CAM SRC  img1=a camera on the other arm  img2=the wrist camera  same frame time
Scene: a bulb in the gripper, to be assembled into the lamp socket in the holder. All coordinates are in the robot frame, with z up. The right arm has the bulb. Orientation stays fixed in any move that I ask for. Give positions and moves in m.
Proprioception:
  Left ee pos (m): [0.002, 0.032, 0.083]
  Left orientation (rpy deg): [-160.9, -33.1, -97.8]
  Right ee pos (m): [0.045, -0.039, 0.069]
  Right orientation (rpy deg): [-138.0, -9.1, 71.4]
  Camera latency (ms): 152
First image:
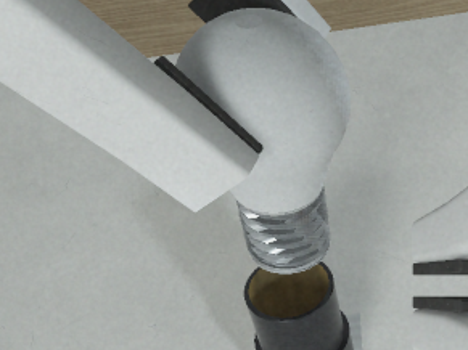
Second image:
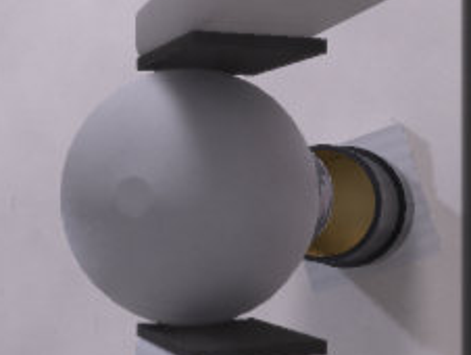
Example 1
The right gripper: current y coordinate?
-0.039 m

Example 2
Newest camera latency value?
152 ms

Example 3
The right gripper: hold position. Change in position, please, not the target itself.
[0.000, 0.000, 0.000]
